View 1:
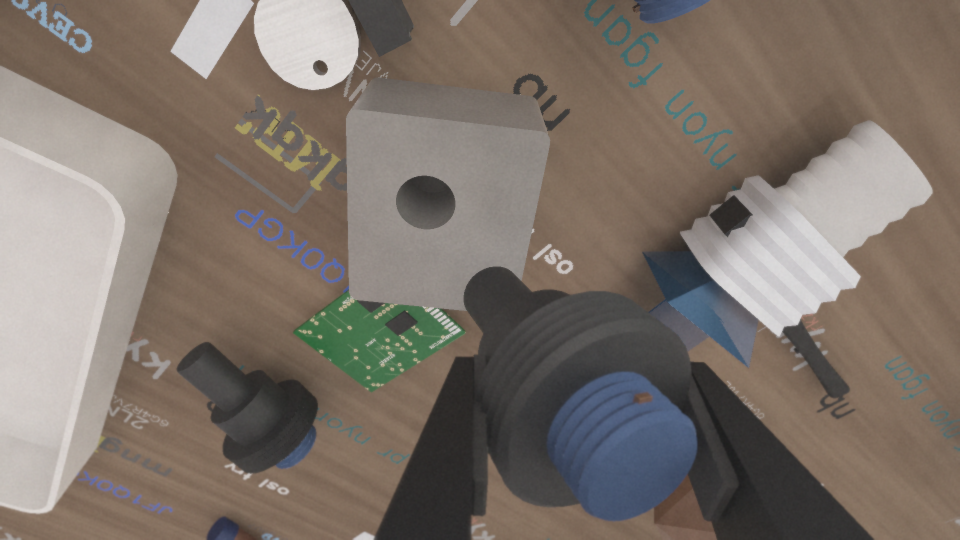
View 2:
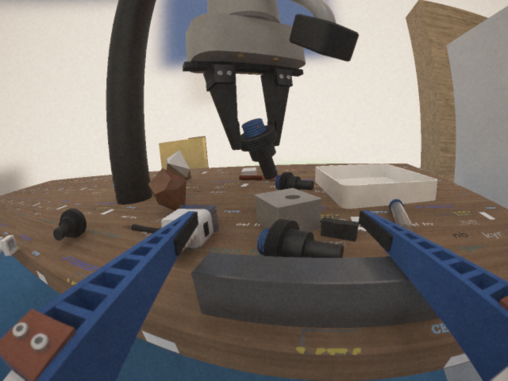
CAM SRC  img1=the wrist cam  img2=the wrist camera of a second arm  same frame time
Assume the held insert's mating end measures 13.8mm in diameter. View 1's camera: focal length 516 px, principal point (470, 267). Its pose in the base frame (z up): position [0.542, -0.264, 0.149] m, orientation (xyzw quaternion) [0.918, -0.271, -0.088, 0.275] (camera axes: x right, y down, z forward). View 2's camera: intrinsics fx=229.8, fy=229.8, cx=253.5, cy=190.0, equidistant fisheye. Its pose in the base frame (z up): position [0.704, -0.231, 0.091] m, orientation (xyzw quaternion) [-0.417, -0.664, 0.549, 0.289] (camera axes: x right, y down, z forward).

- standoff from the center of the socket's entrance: 22.1 mm
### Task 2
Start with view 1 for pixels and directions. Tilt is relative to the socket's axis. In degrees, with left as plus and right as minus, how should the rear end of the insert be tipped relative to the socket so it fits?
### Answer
+20.7°
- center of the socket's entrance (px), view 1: (425, 203)
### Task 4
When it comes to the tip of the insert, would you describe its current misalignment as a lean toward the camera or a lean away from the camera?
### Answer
Away
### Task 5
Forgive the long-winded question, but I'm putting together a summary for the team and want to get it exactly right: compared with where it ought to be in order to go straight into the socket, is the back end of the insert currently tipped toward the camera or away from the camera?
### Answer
Toward
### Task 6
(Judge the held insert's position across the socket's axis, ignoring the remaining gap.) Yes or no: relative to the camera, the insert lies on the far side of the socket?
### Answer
Yes
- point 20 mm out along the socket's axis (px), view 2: (291, 177)
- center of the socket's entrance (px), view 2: (292, 197)
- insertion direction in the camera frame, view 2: [0.07, 0.97, 0.23]
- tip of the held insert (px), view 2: (271, 175)
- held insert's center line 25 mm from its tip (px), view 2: (262, 152)
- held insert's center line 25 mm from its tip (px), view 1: (540, 351)
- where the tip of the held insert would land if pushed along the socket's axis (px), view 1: (488, 243)
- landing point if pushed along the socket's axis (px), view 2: (272, 197)
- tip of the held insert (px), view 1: (490, 292)
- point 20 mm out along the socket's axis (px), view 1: (418, 243)
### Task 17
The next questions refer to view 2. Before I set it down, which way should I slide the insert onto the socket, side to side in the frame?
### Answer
Right
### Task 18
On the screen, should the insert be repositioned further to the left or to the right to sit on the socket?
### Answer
It should be repositioned further to the right.
